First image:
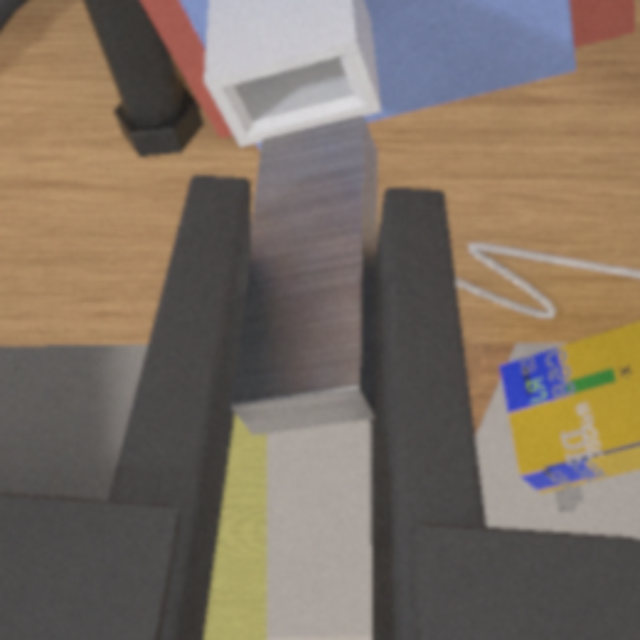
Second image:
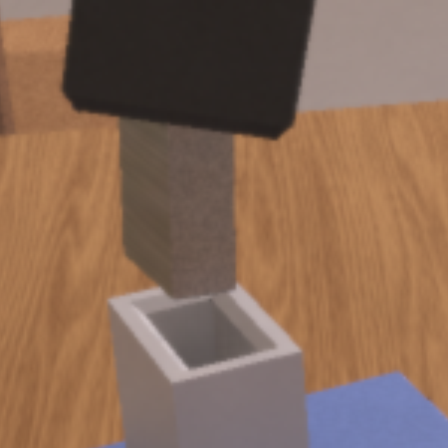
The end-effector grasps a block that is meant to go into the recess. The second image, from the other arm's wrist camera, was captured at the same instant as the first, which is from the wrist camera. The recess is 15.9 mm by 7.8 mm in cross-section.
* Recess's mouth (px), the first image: (294,96)
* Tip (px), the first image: (319,143)
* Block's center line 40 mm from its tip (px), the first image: (305,386)
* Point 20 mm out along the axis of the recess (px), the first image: (297,203)
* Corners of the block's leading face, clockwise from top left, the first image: (262,137), (363,113), (377,148), (279,170)
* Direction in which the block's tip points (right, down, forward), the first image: [0.06, -0.75, 0.66]
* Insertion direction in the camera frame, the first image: [-0.02, -0.80, 0.60]
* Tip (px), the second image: (178,273)
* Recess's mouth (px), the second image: (200,324)
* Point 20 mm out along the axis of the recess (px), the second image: (183,146)
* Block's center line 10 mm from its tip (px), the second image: (175,179)
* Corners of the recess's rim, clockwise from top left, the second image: (143,303), (209,288), (262,345), (191,363)
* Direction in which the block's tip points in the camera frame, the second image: [0.02, 0.93, 0.36]
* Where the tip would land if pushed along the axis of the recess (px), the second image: (185,339)
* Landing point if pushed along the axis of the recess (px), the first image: (317,105)

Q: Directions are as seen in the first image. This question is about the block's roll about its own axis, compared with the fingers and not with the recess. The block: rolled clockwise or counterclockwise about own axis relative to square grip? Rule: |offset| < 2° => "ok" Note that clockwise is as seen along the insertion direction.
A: Counterclockwise

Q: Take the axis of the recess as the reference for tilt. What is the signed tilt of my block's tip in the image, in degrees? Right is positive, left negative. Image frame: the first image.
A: 4°

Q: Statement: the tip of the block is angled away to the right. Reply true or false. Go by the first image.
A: true

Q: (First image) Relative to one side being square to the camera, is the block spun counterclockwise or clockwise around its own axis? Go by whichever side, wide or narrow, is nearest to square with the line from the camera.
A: Counterclockwise

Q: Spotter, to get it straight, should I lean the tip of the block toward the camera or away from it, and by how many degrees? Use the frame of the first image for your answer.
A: Toward the camera, 4°

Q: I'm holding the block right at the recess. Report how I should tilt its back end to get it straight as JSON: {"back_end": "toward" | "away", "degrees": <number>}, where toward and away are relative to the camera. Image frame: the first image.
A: {"back_end": "away", "degrees": 4}

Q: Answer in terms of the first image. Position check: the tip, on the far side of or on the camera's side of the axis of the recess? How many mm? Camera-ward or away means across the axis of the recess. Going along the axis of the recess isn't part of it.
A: Far side, 2 mm

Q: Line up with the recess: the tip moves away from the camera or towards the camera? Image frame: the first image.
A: Towards
